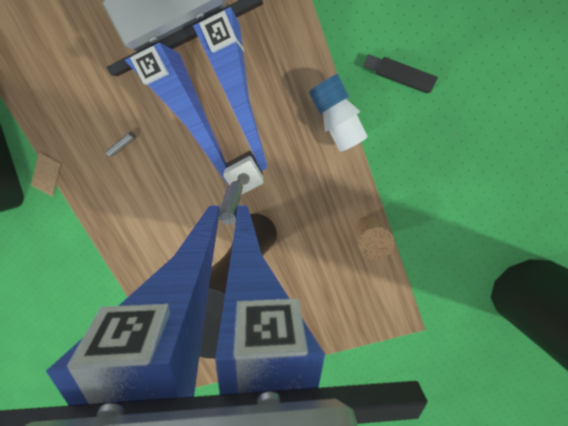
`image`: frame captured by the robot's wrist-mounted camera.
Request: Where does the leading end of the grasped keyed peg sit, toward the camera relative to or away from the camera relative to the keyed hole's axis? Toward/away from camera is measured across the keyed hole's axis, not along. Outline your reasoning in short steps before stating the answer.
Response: Tip at (236,186), keyed hole at (243,179)
Gap along the axis ≈ 27.8 mm
Pushed straight in, it lands at (238,169)
Its miss has a component of 9.0 px toward the camera
Scale that way ≈ 1.3 px/mm
Offset = 9.0 / 1.3 = 6.9 mm
=> Toward
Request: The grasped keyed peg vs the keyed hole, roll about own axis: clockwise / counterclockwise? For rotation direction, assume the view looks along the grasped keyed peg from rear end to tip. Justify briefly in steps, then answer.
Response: Across its tip, its midline runs from (229,186) to (244,186)
Matched to the keyed hole, that would run from (230,189) to (243,183)
So it's rolled about 30° clockwise
=> Clockwise
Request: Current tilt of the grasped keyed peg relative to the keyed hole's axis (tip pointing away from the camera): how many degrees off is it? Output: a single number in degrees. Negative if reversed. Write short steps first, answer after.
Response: If it were straight, the grasped keyed peg would be seen about 26° from end-on
It's seen about 31° from end-on
Its rear end leans 31 - 26 = 5° away from the camera, so its tip points toward the camera
=> -5
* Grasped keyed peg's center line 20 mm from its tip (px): (231,204)
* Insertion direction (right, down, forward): [-0.09, -0.51, 0.85]
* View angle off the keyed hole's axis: 24°
